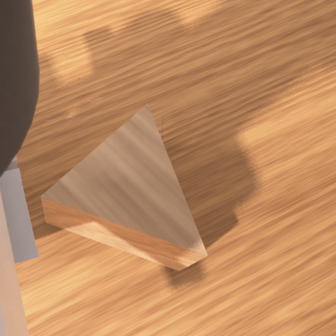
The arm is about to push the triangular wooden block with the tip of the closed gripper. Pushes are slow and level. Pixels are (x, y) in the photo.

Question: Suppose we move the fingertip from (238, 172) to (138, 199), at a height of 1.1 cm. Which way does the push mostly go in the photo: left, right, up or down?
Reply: left

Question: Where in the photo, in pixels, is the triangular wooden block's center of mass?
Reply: (124, 196)

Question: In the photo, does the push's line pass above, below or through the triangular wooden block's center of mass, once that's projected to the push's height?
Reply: Through it

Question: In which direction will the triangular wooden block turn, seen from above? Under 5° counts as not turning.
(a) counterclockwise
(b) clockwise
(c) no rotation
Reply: c
